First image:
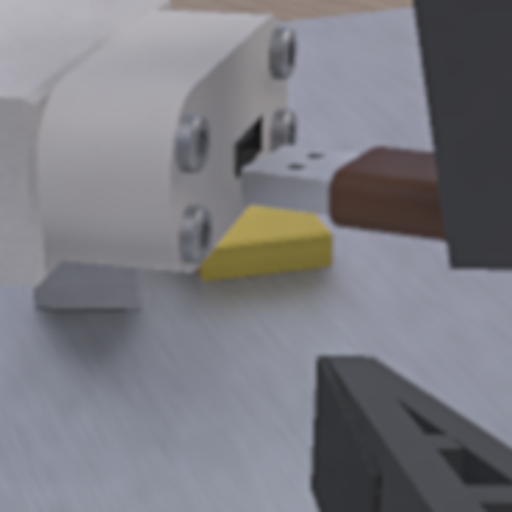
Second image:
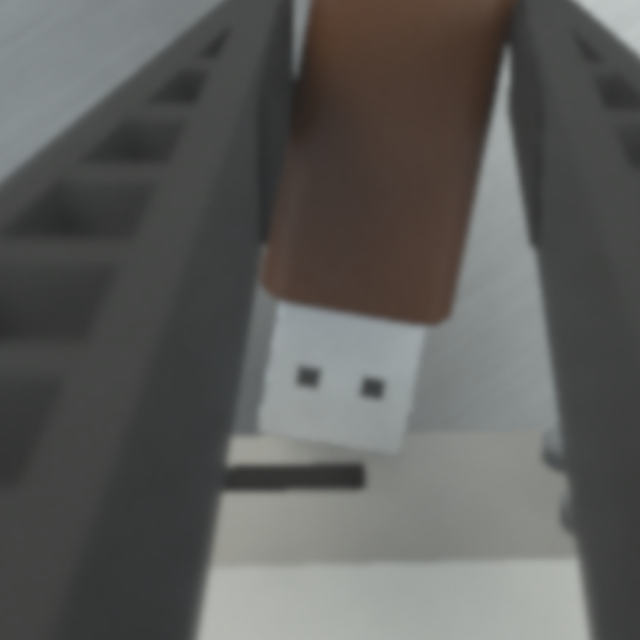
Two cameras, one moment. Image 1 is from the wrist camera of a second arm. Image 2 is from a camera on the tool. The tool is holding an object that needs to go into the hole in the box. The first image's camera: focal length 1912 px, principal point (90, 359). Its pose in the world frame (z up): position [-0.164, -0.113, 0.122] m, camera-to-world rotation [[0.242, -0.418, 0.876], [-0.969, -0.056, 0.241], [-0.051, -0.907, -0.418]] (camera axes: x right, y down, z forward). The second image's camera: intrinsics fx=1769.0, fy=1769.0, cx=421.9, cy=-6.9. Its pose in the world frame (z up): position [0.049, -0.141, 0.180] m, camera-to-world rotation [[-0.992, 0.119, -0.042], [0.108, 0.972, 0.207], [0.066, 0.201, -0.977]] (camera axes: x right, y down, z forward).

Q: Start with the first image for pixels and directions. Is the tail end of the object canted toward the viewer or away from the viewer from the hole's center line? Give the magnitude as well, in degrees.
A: toward, 10°
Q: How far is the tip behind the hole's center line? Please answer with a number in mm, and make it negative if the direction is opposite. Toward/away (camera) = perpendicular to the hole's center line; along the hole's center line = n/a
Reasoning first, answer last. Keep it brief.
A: The first image: tip at (262, 174), hole at (249, 147)
The second image: tip at (329, 434), hole at (289, 477)
Let g be the gap along the axis, d the offset away from the first image's camera, and s the offset downward in the first image
s ≈ 3.2 mm
In the first image it looks 1.9 mm out along the axis: 0.96 g + 0.27 d = 1.9
In the second image it looks 3.3 mm across the axis (right is positive): -0.94 d + 0.35 s = 3.3
Solving: g = 2.6 mm, d = -2.3 mm
So: -2.3
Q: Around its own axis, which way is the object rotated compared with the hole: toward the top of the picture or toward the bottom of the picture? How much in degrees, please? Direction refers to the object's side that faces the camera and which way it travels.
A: up, 3°
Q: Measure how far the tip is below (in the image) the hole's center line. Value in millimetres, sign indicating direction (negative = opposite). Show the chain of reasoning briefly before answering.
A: Tip at (262, 174), hole at (249, 147)
Gap along the axis ≈ 2.7 mm
Pushed straight in, it lands at (241, 172)
Its miss has a component of 26.0 px toward the bottom of the picture
Scale that way ≈ 8.14 px/mm
Offset = 26.0 / 8.14 = 3.2 mm
So: 3.2
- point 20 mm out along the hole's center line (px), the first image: (409, 158)
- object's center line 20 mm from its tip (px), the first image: (416, 193)
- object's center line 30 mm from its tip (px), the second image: (395, 89)
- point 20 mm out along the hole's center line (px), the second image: (288, 244)
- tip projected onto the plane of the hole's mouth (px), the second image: (329, 464)
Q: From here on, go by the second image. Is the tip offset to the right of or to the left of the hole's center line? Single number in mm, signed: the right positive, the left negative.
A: 3.3
